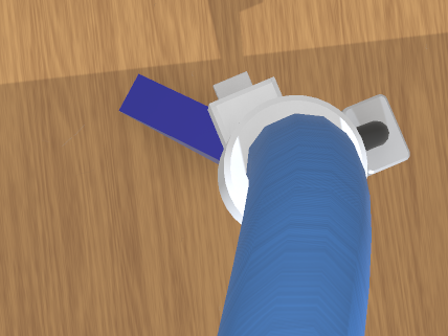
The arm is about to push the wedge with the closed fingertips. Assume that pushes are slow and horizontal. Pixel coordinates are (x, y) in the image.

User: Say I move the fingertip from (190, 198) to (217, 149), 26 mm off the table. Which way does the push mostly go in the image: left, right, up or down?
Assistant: up

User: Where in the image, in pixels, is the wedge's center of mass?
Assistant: (193, 125)

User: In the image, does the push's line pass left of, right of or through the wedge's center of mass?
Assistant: Right of it

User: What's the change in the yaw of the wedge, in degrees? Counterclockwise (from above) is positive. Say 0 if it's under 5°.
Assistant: 16
